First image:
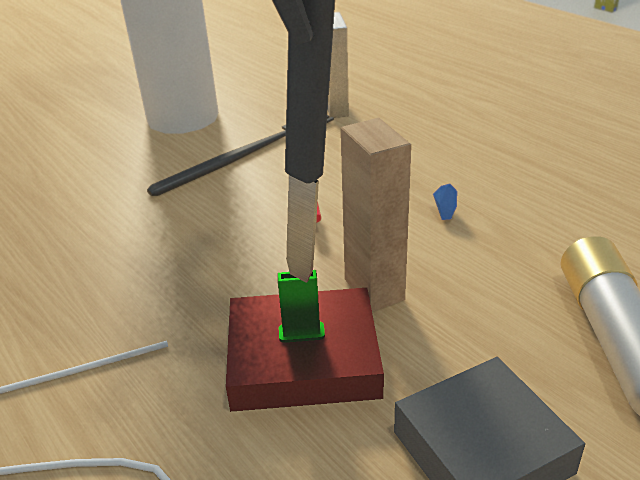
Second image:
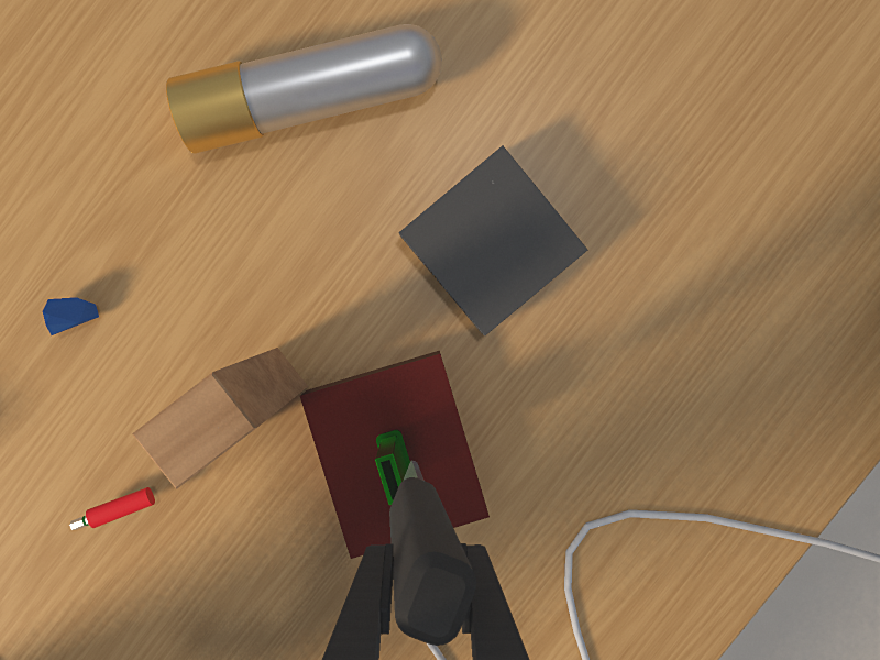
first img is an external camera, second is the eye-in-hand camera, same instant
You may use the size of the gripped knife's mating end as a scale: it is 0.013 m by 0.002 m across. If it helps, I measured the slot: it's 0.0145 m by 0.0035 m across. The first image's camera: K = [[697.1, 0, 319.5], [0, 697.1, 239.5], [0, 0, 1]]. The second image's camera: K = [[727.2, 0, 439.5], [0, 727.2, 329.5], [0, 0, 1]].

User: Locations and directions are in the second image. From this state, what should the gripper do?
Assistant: Tilt the gripped knife's back end 3° left and 6° down in the image, pivoting on its leading end. Twist it 39° counterclockwise, as seen from its back end. Shift the gripped knife 6 mm left and 2 mm down in the image. Then guide it straight in.
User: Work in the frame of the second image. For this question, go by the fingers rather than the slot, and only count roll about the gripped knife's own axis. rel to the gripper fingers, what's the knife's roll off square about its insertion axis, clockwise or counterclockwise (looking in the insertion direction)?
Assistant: clockwise
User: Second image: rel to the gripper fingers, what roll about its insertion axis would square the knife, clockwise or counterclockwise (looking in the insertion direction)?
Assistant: counterclockwise
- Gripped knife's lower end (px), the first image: (298, 277)
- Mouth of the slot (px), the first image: (297, 275)
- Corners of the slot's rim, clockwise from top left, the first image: (281, 274), (312, 271), (313, 276), (281, 278)
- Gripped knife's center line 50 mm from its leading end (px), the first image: (303, 187)
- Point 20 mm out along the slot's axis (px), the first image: (294, 239)
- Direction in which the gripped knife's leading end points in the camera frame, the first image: [-0.05, 0.75, 0.66]
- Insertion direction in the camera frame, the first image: [0.04, 0.80, 0.59]
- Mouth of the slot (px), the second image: (391, 479)
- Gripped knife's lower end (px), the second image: (406, 475)
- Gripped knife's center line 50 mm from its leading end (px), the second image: (412, 499)
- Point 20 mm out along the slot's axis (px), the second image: (388, 495)
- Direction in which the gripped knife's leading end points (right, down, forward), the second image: [-0.08, 0.06, 1.00]
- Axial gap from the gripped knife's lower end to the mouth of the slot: 4 mm
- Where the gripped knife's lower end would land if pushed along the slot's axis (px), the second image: (406, 472)
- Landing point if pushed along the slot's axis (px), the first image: (299, 283)
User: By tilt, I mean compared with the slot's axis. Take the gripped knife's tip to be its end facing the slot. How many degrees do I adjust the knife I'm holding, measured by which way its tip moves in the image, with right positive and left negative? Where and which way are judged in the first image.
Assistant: 5°
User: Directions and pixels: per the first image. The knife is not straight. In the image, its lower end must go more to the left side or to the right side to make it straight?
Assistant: right
